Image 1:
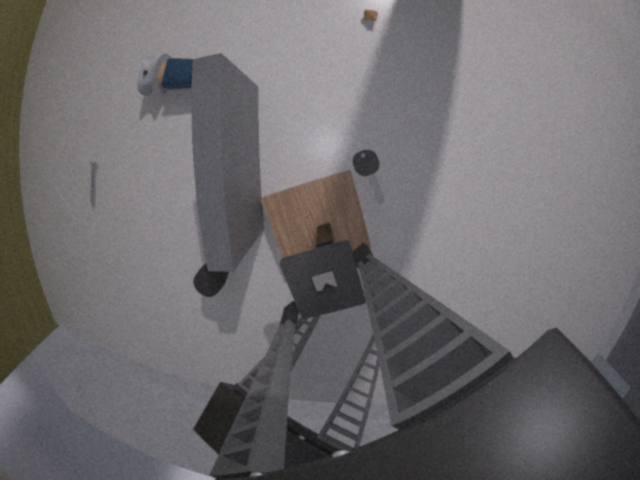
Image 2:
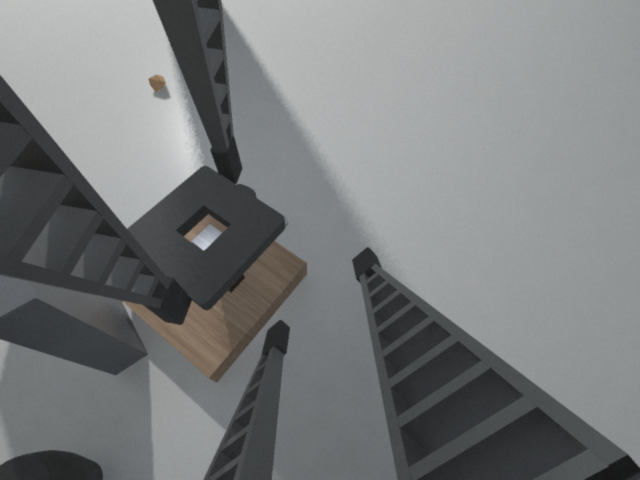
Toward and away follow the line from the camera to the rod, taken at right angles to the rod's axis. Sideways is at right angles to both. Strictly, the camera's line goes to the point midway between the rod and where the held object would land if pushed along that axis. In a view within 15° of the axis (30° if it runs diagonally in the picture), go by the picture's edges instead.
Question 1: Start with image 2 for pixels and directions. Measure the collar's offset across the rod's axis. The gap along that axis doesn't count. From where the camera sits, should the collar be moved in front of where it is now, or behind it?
behind
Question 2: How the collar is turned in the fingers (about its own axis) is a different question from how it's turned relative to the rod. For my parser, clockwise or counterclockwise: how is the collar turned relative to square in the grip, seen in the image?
clockwise
